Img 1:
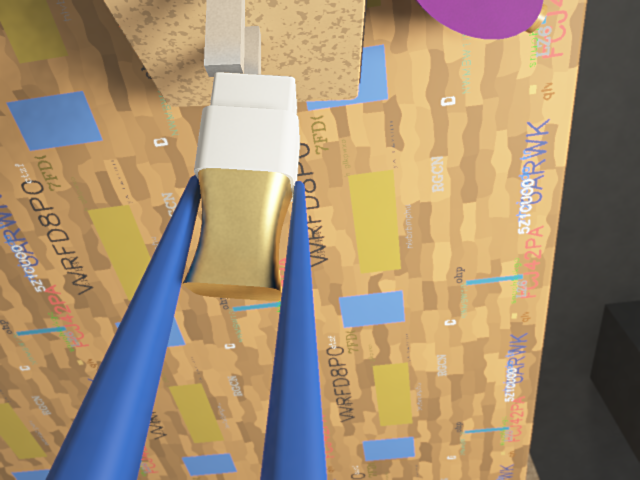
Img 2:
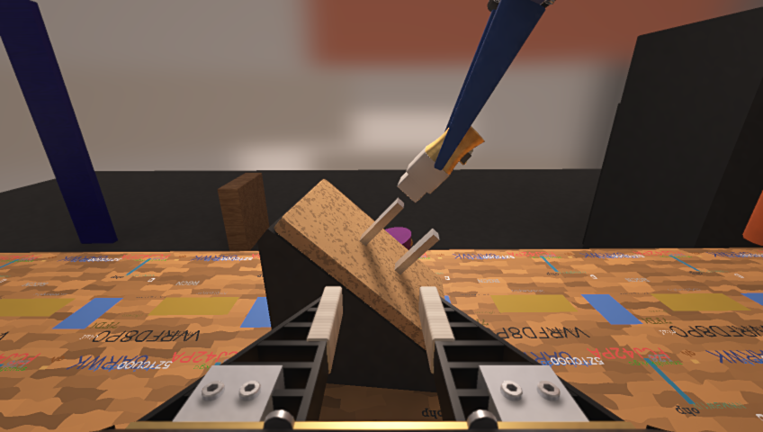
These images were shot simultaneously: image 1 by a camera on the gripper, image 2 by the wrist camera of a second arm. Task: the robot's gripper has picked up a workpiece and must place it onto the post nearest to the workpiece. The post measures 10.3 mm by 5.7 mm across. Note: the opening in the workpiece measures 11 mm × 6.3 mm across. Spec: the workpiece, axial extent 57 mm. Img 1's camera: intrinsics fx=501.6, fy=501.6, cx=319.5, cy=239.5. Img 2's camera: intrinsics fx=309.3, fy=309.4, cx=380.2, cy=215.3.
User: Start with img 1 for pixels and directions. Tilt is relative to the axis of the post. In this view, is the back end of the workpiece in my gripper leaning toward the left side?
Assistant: Yes

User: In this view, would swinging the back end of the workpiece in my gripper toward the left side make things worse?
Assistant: Yes

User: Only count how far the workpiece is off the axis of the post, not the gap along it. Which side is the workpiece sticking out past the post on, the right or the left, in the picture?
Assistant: right

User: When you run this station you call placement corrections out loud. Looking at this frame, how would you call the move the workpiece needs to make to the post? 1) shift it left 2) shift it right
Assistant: 1

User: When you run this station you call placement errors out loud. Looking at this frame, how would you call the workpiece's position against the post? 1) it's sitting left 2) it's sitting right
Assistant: 2

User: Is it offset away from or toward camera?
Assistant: Toward

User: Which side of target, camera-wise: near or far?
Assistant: Near.

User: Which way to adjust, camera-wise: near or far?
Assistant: Far.

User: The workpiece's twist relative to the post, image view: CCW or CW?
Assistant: CW
